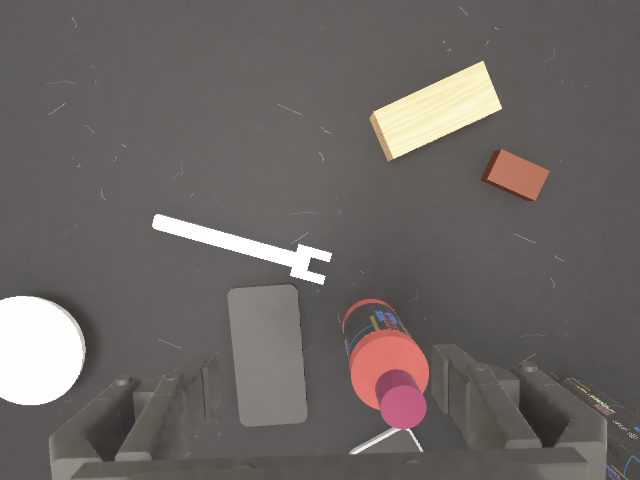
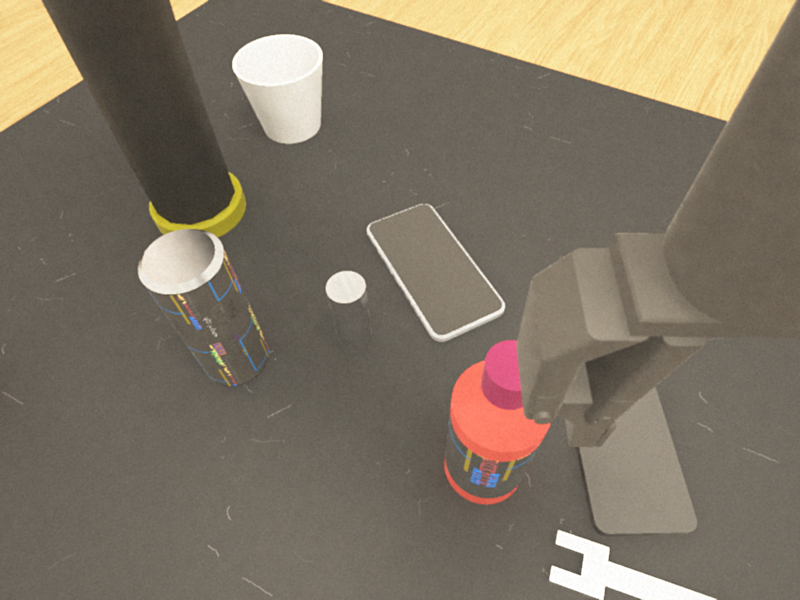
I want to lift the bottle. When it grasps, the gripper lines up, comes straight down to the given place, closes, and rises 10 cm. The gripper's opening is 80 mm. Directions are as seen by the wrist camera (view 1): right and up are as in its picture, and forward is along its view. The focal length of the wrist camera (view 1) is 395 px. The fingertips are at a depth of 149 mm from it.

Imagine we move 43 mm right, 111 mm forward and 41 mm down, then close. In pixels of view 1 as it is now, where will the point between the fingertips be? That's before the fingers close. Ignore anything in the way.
[388, 378]

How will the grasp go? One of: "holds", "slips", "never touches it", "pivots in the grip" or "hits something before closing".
holds
